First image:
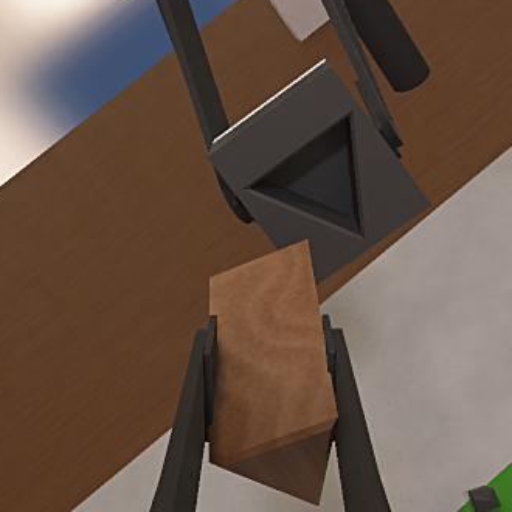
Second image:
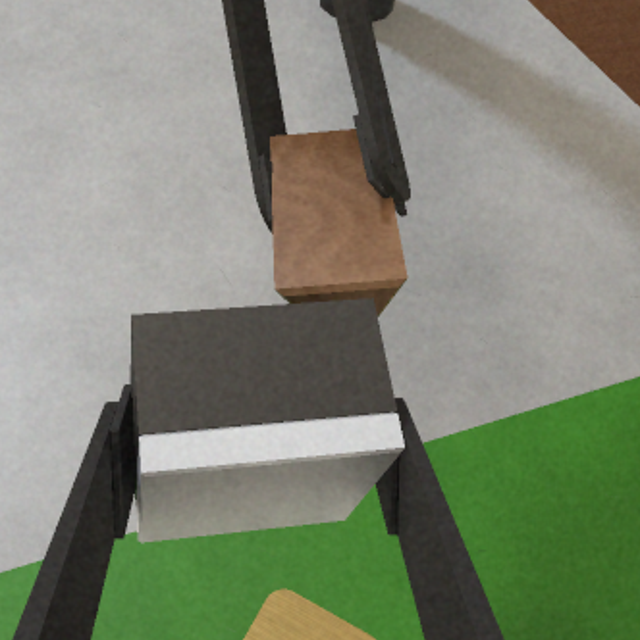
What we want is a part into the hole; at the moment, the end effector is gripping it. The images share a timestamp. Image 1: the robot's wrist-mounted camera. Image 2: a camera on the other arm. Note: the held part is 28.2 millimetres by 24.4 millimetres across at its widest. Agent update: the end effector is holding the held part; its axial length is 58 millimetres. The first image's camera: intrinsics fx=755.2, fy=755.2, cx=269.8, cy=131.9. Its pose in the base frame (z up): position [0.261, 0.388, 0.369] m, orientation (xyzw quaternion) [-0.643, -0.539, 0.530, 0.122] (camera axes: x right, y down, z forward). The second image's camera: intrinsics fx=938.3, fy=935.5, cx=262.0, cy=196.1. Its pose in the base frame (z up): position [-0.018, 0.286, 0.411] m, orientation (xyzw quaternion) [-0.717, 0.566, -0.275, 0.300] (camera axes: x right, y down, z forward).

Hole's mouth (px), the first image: [320, 181]
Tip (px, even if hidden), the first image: [270, 276]
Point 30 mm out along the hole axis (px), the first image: [327, 210]
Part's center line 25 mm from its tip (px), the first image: [277, 346]
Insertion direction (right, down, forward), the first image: [0.00, -0.17, 0.99]
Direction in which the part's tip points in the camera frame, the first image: [-0.06, -0.50, 0.86]
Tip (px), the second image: [343, 314]
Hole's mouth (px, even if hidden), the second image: [240, 359]
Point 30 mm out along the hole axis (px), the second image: [223, 226]
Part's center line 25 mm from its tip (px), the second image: [335, 237]
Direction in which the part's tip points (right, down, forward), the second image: [0.01, 0.63, -0.77]
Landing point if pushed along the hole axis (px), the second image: [353, 369]
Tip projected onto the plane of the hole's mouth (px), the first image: [270, 260]
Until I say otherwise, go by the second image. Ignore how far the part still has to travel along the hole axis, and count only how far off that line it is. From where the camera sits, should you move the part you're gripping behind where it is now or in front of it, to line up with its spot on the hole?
In front
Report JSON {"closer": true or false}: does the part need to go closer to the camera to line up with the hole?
{"closer": true}
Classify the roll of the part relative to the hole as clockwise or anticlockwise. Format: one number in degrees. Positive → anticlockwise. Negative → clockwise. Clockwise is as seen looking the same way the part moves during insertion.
-11.7
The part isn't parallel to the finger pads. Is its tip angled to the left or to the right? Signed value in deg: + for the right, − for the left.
3.5
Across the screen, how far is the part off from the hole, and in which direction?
22 mm to the right
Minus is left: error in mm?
22 mm
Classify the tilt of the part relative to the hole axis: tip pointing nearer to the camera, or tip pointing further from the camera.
Nearer
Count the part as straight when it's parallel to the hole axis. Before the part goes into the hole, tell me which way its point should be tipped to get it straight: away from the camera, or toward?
Away
